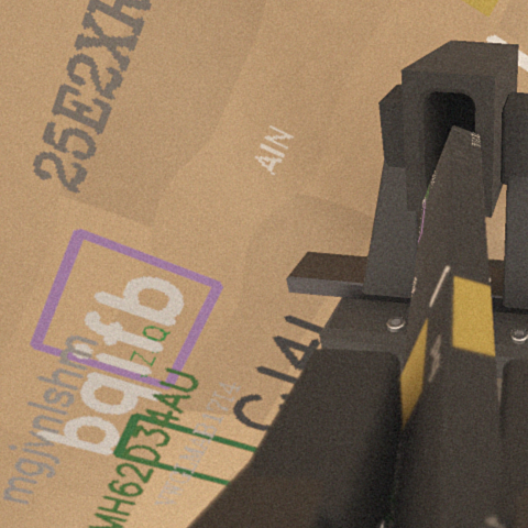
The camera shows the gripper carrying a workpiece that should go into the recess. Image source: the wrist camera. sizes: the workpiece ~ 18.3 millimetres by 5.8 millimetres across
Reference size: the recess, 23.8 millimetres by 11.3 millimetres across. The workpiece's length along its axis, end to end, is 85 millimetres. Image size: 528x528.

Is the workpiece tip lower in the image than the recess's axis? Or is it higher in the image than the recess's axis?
Lower
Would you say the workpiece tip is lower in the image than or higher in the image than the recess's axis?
Lower
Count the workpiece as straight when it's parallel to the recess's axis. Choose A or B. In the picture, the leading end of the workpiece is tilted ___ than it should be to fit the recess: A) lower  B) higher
B
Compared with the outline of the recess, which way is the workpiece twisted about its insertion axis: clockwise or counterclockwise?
It's twisted clockwise.
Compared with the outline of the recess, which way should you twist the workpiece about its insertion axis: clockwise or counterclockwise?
Twist it counterclockwise.
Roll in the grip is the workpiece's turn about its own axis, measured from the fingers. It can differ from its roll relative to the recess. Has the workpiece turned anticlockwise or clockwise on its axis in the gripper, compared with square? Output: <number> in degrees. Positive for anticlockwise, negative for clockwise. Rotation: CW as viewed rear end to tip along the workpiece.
-21.2
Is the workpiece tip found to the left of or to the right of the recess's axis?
Right
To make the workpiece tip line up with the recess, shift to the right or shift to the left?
Left
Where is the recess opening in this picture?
(448, 147)
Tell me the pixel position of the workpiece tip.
(450, 167)
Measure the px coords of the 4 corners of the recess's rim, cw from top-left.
(421, 91), (474, 95), (473, 199), (424, 195)
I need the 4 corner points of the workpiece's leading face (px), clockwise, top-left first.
(454, 126), (477, 134), (447, 205), (425, 197)
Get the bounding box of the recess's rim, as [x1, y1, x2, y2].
[421, 91, 474, 199]
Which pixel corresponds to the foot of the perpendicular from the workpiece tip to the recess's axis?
(440, 158)
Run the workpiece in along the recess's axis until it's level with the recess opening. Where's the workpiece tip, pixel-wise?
(458, 155)
